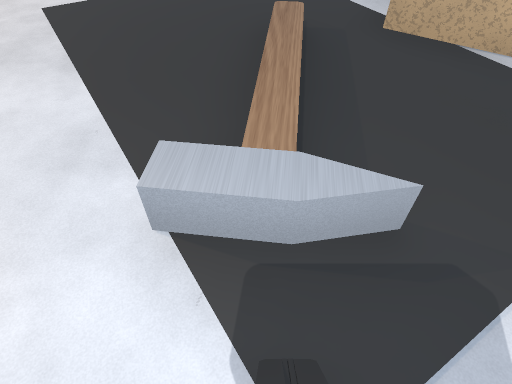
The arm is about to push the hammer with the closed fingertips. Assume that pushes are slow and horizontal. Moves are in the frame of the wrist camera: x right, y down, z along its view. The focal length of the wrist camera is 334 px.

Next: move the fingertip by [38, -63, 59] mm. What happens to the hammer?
It slides, and turns counterclockwise by about 35° (seen from above).
